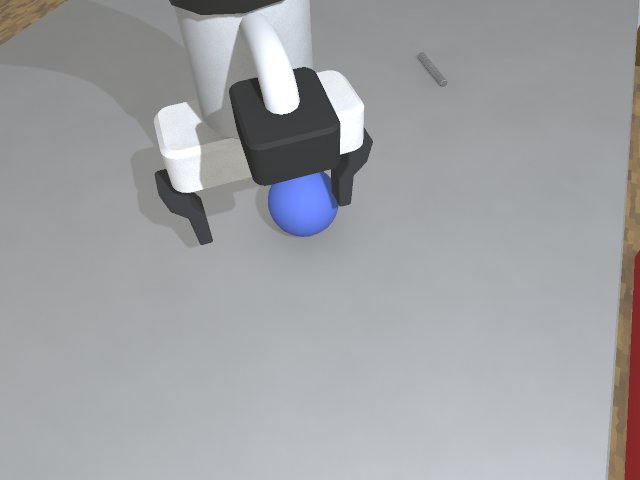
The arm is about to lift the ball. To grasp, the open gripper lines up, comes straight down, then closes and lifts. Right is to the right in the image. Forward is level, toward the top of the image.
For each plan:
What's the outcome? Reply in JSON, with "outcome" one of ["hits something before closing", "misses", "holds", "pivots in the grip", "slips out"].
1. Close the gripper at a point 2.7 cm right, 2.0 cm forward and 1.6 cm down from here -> {"outcome": "holds"}
